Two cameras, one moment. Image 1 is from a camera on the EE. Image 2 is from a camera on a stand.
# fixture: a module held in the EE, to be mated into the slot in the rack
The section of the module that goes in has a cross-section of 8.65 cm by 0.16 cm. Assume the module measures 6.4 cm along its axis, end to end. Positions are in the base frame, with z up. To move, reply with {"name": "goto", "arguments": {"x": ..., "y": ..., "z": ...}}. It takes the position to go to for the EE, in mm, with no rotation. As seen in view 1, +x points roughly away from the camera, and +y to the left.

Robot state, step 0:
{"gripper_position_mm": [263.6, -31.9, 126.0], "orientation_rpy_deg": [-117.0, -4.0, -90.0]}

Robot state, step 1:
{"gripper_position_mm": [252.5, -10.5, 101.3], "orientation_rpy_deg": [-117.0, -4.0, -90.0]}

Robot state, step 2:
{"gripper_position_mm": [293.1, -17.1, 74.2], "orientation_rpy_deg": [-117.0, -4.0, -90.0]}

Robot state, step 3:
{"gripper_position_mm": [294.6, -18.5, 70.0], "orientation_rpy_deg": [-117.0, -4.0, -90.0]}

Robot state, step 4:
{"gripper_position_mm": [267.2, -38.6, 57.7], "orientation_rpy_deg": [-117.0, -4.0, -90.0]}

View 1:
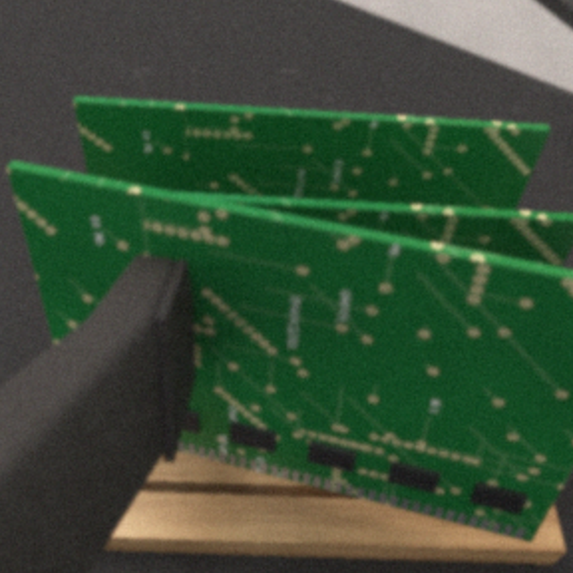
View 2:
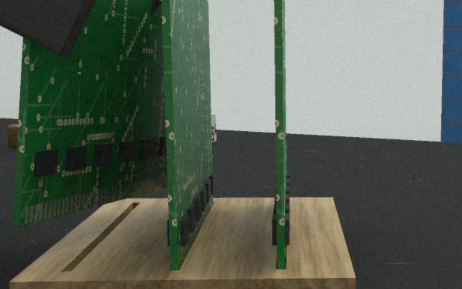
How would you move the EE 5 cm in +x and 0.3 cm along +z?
{"name": "goto", "arguments": {"x": 317.2, "y": -38.6, "z": 60.7}}
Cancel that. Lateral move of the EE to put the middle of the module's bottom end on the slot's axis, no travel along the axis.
{"name": "goto", "arguments": {"x": 267.3, "y": -38.8, "z": 57.7}}
